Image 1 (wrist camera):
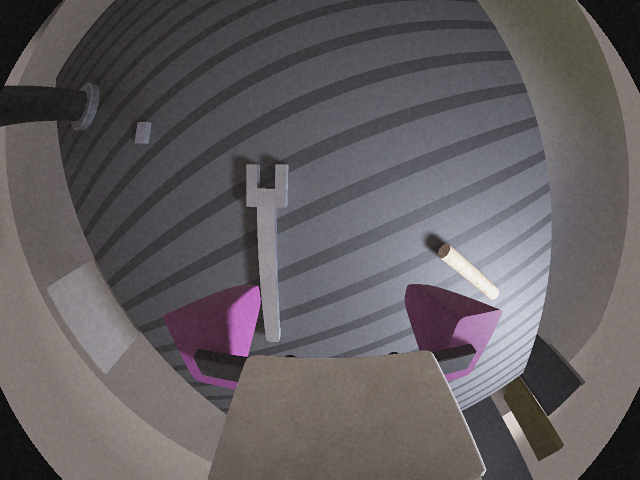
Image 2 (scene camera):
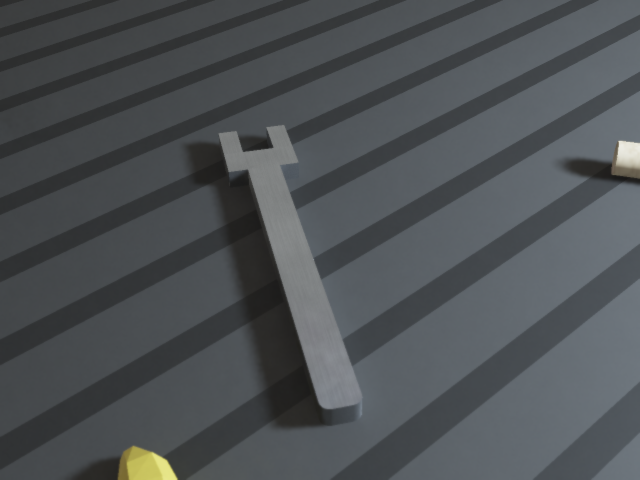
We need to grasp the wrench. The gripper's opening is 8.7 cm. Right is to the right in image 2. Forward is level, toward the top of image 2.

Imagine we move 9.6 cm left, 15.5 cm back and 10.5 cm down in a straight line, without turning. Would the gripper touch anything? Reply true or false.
false
